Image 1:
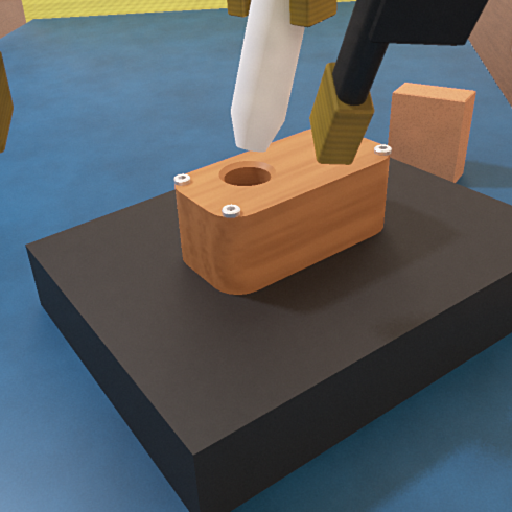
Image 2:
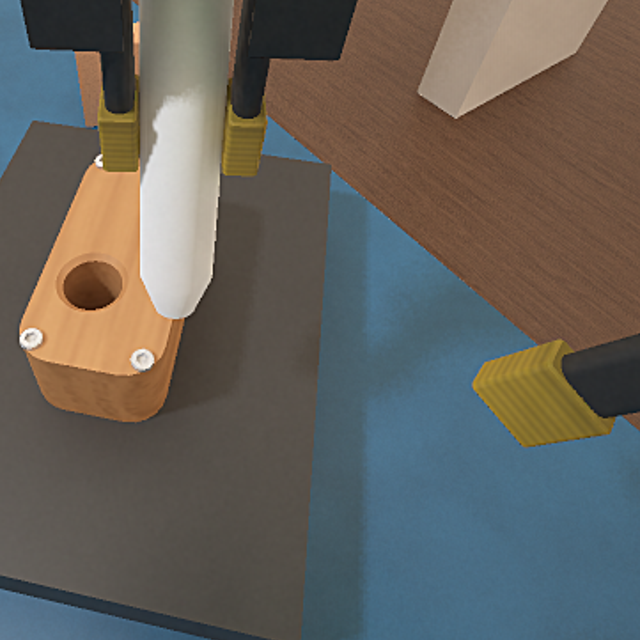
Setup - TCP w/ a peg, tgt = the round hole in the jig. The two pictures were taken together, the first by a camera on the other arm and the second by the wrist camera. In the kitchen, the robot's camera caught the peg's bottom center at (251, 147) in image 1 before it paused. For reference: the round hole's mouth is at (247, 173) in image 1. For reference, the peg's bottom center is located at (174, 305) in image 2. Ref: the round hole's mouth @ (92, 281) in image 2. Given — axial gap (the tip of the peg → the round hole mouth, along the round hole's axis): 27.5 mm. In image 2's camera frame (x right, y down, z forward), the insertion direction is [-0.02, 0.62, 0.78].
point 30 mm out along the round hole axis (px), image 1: (244, 101)
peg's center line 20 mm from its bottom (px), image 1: (263, 86)
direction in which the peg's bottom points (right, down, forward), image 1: [-0.15, 0.93, 0.33]
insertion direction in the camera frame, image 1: [0.10, 0.85, 0.51]
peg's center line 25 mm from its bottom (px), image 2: (178, 221)
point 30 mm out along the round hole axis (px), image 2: (80, 219)
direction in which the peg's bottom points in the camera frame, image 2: [-0.04, 0.84, 0.55]
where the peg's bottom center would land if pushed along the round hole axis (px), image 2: (174, 356)
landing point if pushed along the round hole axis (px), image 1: (253, 219)
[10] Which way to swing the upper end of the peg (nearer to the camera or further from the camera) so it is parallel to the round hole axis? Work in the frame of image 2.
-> nearer
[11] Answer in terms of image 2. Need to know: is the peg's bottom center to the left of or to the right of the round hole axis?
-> right
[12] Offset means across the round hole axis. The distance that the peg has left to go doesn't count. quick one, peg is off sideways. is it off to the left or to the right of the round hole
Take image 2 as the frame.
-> to the right
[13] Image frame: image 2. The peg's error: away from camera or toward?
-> Toward the camera.
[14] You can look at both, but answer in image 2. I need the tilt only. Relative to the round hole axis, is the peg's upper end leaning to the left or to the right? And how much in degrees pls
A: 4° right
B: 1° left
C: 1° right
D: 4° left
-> A
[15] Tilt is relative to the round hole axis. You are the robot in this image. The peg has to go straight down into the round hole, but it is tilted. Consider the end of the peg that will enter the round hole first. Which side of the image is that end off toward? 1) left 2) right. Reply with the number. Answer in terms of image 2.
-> 1
